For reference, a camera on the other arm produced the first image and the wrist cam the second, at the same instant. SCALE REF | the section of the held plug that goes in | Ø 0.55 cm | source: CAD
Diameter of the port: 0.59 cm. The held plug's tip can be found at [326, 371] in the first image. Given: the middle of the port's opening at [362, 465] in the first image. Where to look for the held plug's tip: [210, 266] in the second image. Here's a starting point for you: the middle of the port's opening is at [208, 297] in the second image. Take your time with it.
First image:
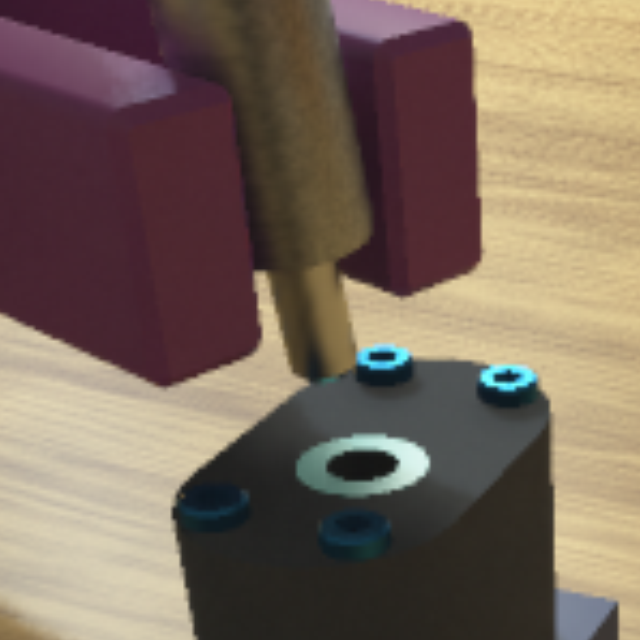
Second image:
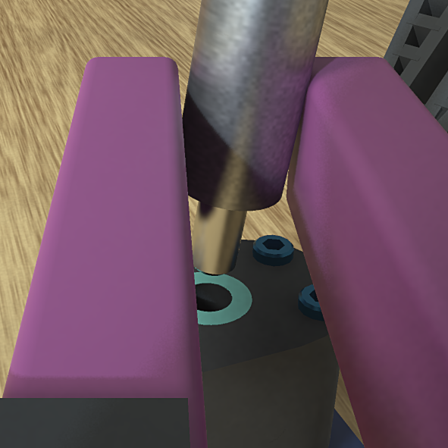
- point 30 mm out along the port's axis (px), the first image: [320, 59]
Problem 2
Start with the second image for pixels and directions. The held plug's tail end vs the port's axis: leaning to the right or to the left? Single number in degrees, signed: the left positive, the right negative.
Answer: -8
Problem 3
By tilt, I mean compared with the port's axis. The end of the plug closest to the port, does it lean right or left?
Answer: It leans left.
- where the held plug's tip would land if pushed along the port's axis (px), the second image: [208, 314]
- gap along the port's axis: 0.007 m
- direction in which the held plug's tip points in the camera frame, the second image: [-0.14, 0.89, 0.44]
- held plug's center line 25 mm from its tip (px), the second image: [252, 60]
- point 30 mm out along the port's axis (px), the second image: [216, 64]
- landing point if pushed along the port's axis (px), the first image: [335, 452]
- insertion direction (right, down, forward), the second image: [0.00, 0.90, 0.44]
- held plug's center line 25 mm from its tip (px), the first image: [247, 34]
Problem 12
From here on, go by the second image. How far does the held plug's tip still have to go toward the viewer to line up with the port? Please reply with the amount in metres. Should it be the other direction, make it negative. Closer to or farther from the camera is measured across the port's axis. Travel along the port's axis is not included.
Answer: -0.003
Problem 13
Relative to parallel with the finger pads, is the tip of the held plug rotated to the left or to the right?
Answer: left
